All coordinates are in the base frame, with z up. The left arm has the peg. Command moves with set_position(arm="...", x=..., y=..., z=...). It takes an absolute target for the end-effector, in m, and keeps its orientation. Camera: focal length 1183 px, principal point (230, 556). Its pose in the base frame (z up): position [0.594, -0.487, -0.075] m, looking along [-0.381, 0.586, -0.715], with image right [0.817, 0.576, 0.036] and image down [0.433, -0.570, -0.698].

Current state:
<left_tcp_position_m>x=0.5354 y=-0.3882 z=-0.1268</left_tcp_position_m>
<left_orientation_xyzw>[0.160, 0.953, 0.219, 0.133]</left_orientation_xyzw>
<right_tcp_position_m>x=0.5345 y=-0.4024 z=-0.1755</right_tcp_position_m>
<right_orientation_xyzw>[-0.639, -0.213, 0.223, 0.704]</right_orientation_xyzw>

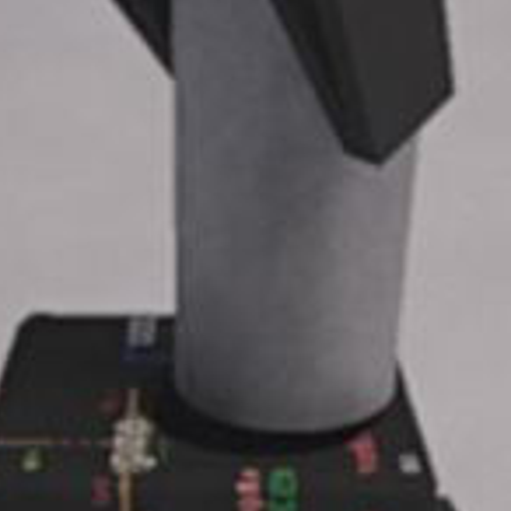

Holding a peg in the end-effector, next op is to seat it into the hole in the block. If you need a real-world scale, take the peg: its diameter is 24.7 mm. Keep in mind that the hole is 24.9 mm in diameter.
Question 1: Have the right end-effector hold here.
set_position(arm="right", x=0.5345, y=-0.4024, z=-0.1755)

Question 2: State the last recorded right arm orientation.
[-0.639, -0.213, 0.223, 0.704]

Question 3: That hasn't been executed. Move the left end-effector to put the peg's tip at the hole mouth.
set_position(arm="left", x=0.5343, y=-0.3915, z=-0.1277)
